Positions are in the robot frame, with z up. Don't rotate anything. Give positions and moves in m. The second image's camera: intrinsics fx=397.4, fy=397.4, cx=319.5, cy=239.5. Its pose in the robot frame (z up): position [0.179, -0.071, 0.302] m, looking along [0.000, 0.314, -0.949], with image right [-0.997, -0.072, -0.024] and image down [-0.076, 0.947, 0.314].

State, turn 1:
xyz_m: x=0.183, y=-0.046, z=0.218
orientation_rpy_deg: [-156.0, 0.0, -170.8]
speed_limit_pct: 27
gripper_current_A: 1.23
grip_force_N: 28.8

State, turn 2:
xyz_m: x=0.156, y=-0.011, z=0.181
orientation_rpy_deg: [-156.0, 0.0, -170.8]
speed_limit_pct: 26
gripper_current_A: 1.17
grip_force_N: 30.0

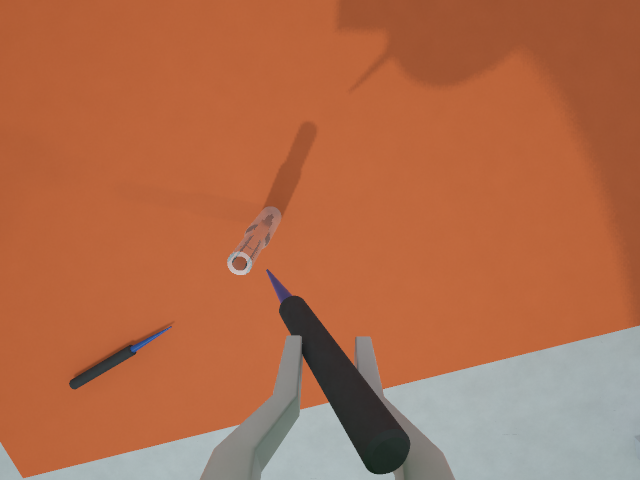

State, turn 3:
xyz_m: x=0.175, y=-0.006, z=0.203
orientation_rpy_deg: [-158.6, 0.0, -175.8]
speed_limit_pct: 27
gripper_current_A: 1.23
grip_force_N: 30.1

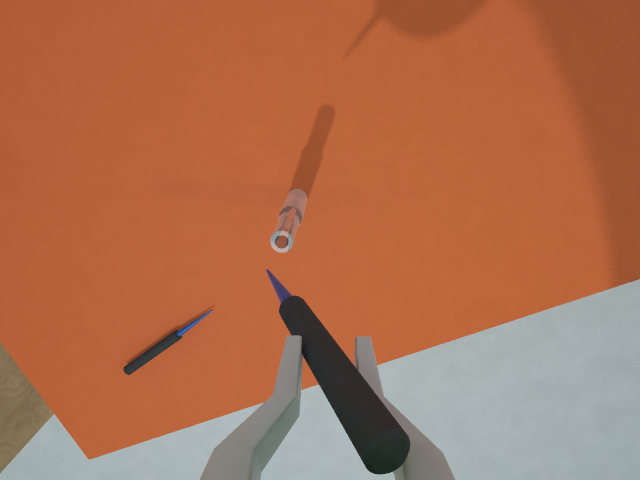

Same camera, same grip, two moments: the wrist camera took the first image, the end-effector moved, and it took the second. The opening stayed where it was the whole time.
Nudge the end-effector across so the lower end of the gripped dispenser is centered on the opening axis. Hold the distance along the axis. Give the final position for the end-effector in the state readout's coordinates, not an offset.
x=0.175, y=-0.002, z=0.203

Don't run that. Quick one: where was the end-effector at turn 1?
x=0.183, y=-0.046, z=0.218

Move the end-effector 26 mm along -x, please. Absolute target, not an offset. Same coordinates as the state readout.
x=0.149, y=-0.006, z=0.203
